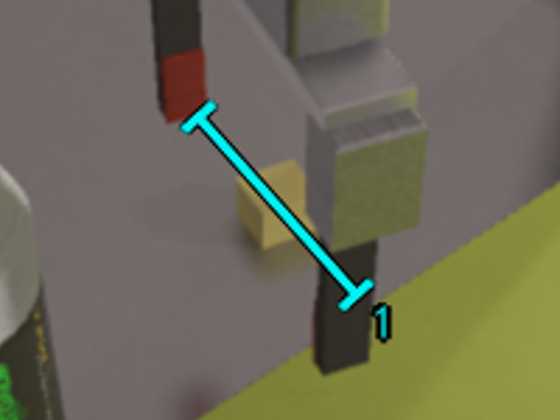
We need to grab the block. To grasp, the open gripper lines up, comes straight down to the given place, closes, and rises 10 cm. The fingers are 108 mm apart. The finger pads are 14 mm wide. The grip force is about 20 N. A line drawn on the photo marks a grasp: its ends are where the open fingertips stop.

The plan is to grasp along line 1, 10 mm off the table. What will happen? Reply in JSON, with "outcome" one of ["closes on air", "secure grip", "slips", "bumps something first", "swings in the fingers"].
{"outcome": "secure grip"}
